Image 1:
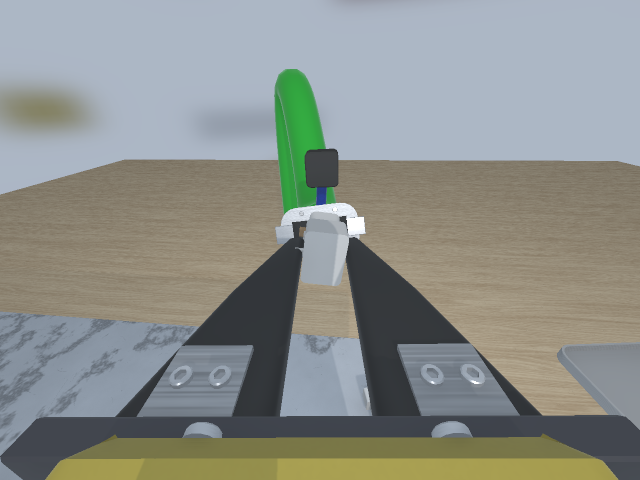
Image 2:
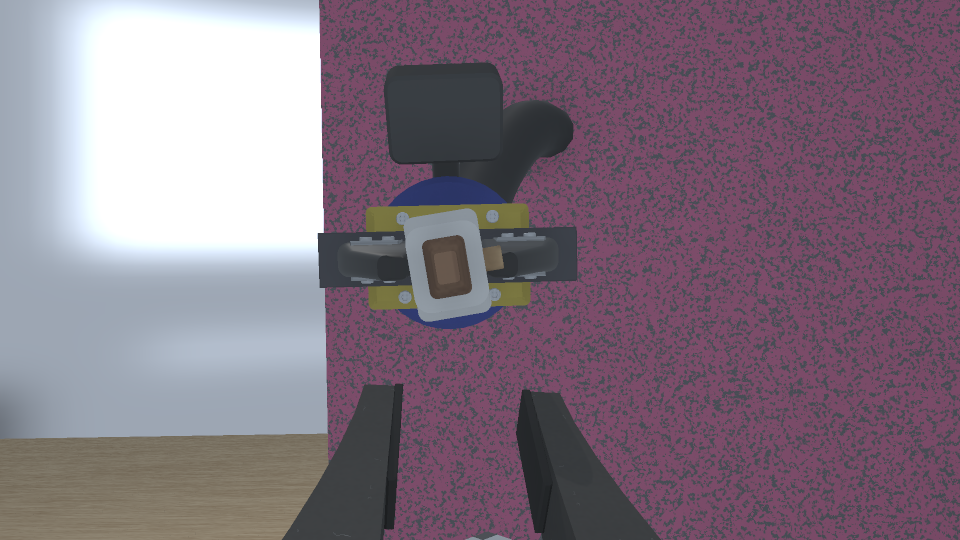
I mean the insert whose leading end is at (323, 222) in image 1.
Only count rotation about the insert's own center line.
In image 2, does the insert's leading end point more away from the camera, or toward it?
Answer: toward

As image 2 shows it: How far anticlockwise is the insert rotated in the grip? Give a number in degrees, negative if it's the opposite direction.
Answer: 8

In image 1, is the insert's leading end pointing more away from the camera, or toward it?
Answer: away
